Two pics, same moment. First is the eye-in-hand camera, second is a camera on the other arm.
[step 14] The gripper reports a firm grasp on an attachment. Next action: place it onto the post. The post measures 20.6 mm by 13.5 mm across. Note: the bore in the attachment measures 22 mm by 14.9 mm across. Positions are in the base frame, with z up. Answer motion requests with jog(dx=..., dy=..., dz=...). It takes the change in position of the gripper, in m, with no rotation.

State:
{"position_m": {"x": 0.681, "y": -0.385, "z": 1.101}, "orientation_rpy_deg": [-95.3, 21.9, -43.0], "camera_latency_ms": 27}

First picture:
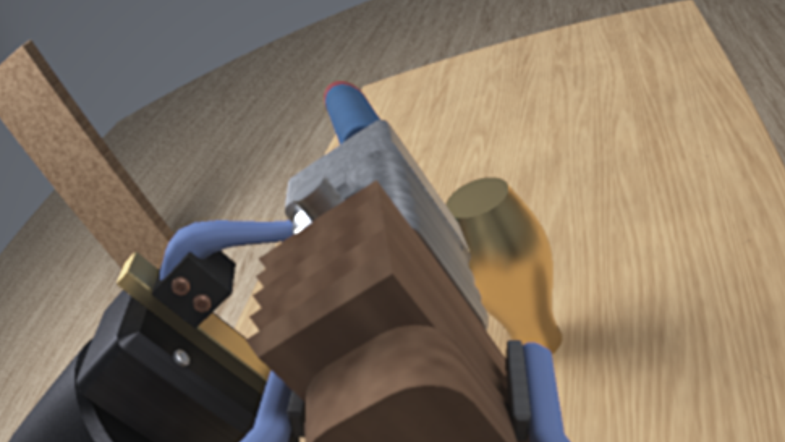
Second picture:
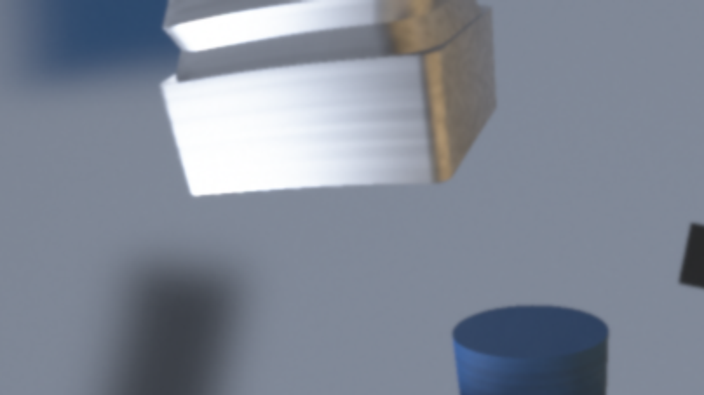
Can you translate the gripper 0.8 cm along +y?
jog(dx=0.000, dy=0.008, dz=0.000)
